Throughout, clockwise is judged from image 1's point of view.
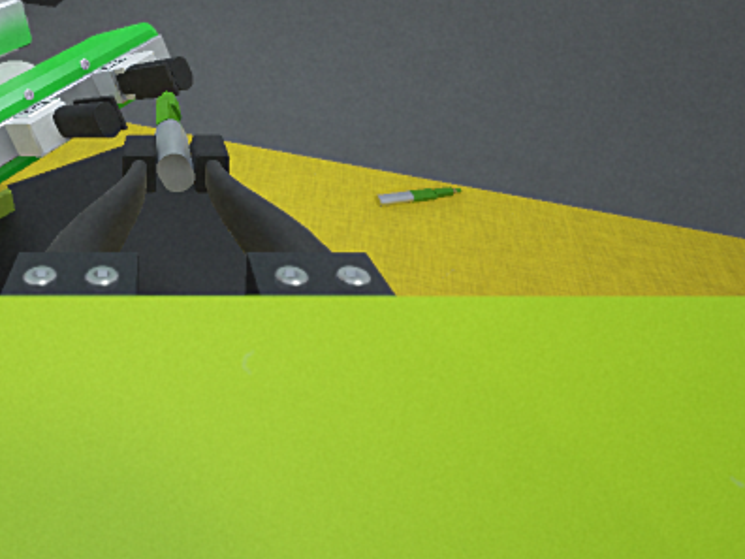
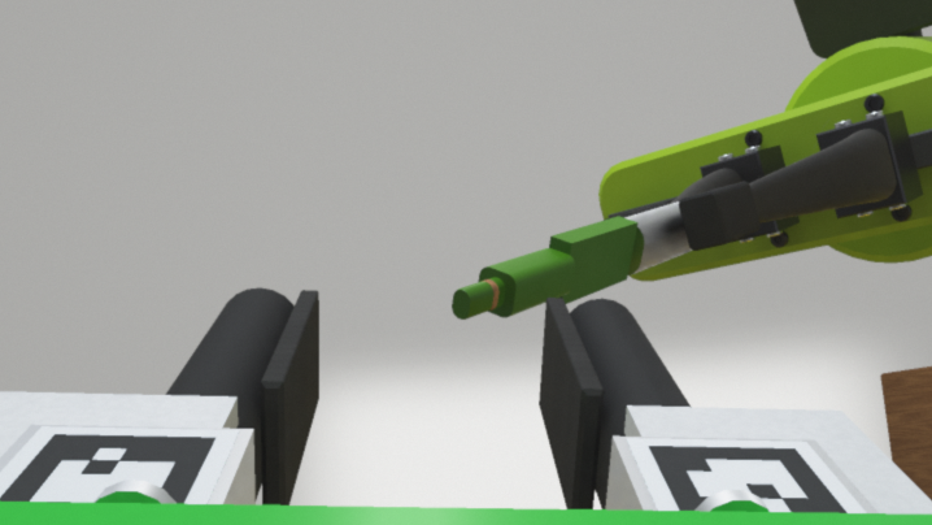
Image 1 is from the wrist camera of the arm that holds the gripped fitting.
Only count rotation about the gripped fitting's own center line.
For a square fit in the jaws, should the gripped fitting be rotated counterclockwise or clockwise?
Clockwise

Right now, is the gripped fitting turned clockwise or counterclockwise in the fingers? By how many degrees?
29° counterclockwise
